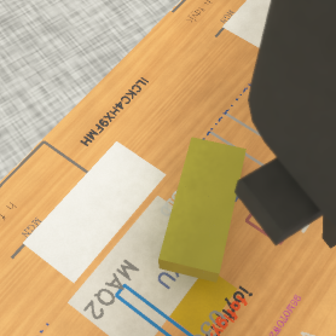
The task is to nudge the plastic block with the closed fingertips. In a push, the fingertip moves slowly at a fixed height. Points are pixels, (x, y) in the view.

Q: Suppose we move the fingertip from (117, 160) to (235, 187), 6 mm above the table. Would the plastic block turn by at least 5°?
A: Yes
